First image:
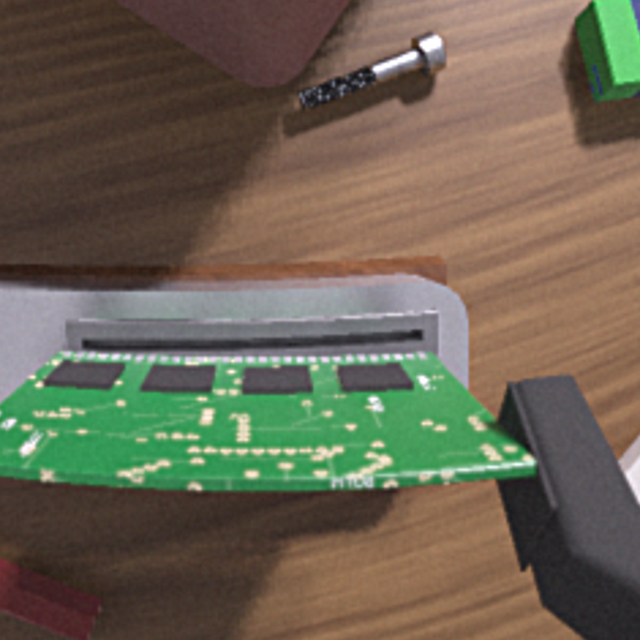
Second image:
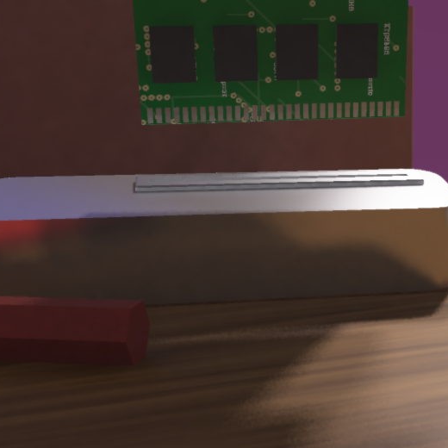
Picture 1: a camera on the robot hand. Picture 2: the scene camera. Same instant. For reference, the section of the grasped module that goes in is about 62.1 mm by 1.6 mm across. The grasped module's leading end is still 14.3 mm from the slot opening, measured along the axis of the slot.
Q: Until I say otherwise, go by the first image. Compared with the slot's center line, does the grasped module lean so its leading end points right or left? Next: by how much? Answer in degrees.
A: 1.6 degrees right
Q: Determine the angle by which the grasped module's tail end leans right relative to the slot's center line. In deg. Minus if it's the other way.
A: -1.6
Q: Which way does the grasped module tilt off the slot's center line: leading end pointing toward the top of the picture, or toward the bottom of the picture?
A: up
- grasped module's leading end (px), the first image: (244, 361)
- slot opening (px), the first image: (253, 344)
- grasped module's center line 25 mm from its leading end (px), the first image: (241, 404)
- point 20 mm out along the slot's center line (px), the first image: (255, 364)
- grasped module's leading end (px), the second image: (276, 120)
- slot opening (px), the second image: (282, 177)
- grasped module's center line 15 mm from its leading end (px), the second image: (275, 57)
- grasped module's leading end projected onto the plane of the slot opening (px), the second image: (276, 178)
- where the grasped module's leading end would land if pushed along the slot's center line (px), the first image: (244, 347)
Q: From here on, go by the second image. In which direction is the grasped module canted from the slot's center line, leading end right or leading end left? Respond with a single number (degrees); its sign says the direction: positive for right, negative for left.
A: 1.3
